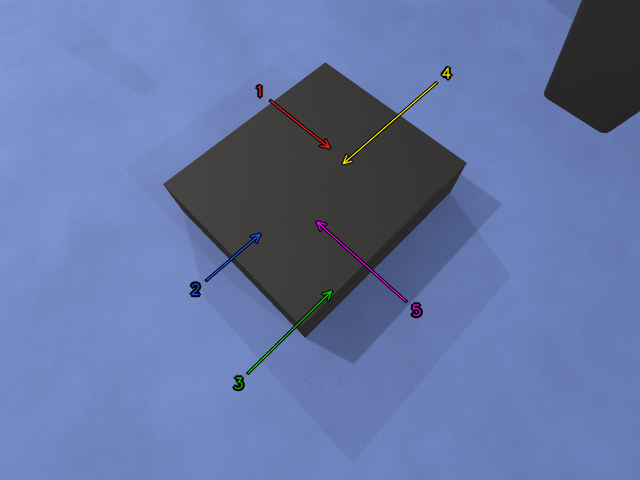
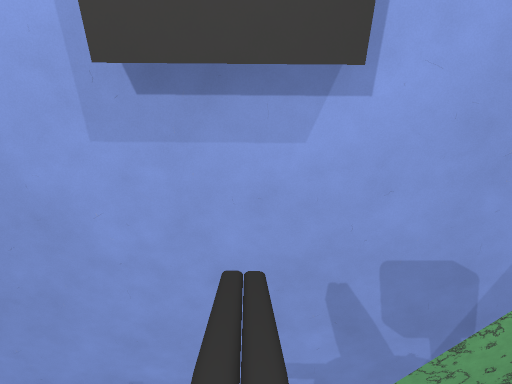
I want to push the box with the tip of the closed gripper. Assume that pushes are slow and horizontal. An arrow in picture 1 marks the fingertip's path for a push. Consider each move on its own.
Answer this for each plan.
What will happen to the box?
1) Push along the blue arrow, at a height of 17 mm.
It slides along with almost no turn.
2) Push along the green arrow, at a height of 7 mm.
It slides, and turns counterclockwise by about 15° (seen from above).
